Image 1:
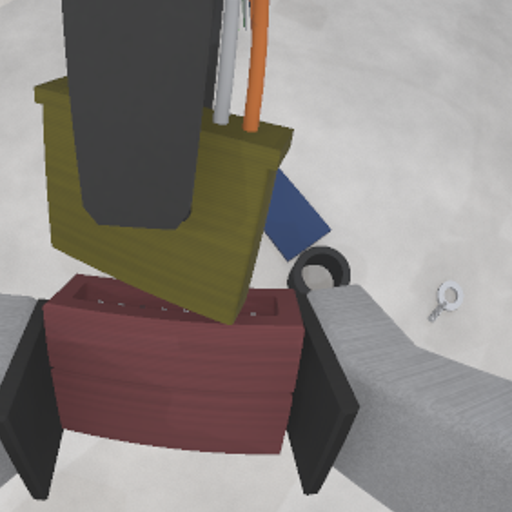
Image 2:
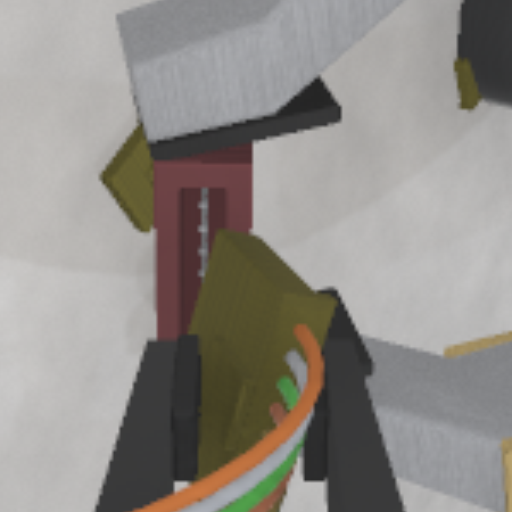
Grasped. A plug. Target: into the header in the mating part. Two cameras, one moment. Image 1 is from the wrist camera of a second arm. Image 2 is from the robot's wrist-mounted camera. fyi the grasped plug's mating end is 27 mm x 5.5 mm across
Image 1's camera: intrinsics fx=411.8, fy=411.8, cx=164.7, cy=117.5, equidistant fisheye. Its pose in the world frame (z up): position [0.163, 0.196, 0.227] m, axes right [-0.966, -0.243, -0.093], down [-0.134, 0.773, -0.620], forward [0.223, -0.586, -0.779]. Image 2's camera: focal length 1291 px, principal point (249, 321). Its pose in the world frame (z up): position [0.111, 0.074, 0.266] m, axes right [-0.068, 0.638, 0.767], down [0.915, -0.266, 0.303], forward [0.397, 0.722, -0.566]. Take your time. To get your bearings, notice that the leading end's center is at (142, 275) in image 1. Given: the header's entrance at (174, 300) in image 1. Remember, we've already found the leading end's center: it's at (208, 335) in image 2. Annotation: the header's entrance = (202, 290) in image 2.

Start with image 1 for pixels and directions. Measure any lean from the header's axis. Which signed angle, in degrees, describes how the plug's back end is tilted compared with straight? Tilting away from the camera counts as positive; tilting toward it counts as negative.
-19°

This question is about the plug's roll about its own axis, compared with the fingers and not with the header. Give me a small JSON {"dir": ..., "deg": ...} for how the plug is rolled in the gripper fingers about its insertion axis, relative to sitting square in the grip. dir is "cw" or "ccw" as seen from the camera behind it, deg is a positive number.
{"dir": "cw", "deg": 17}

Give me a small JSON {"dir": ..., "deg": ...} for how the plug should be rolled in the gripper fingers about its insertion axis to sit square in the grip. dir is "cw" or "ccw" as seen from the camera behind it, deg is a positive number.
{"dir": "ccw", "deg": 17}

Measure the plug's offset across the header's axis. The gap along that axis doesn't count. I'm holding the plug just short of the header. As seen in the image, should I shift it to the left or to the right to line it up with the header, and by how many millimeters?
To the right, 4.3 mm

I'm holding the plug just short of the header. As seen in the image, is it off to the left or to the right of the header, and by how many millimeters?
To the left, 4.3 mm

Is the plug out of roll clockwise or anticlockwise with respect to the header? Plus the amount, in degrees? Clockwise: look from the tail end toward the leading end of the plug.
clockwise, 17 degrees

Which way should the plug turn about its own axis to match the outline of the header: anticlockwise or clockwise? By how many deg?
anticlockwise, 17 degrees

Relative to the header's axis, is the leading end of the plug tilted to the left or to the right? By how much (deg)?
left, 3 degrees
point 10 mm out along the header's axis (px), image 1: (176, 230)
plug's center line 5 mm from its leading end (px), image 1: (144, 245)
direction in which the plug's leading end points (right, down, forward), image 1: [-0.07, 0.93, 0.36]
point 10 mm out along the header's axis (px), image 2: (200, 332)
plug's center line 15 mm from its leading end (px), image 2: (247, 388)
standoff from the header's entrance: 3.8 mm
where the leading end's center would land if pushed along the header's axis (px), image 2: (209, 320)
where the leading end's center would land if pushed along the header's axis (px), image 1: (142, 300)
